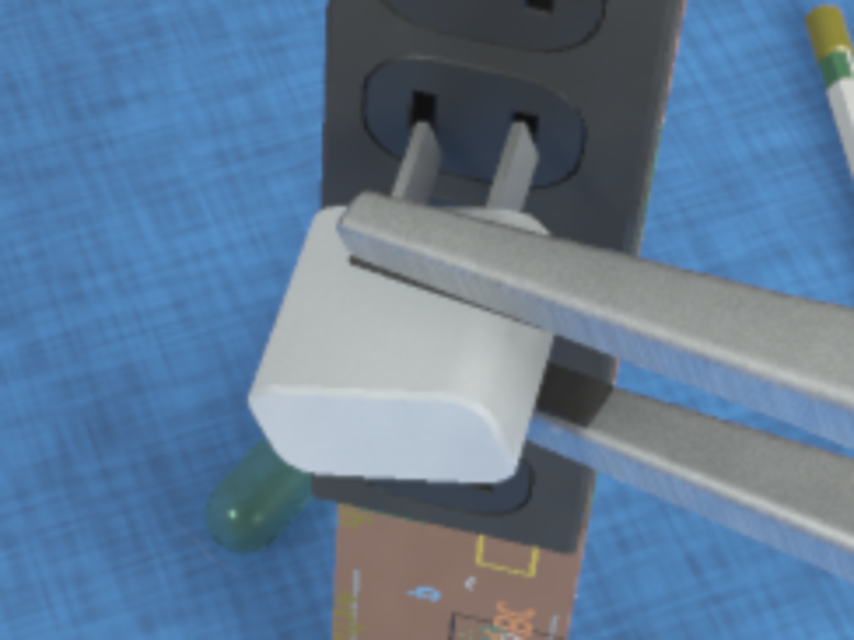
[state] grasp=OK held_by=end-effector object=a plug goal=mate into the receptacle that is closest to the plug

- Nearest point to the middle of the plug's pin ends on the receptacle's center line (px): (469, 133)
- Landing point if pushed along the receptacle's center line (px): (480, 127)
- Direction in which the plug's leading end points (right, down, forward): [0.25, -0.76, 0.60]
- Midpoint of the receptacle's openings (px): (472, 124)
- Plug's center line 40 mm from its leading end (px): (391, 401)
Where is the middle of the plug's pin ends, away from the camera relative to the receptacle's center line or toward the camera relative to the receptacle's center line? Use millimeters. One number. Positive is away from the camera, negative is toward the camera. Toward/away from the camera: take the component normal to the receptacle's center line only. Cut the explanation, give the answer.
0
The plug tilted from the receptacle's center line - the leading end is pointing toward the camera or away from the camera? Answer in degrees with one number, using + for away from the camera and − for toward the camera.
-1
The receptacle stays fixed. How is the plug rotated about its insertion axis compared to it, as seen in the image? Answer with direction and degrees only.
counterclockwise 21 degrees
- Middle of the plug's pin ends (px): (478, 136)
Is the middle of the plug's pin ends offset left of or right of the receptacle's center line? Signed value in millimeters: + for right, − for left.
1
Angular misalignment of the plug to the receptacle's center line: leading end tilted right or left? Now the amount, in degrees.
Right, 2 deg
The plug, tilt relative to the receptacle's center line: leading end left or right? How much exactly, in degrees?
Right, 2 deg
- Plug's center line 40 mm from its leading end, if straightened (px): (403, 402)
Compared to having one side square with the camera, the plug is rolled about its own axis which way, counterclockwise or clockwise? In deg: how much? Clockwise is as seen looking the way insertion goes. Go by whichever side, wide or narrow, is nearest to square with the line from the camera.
Counterclockwise, 28 deg
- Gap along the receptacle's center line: 2 mm
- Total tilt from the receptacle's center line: 2 deg
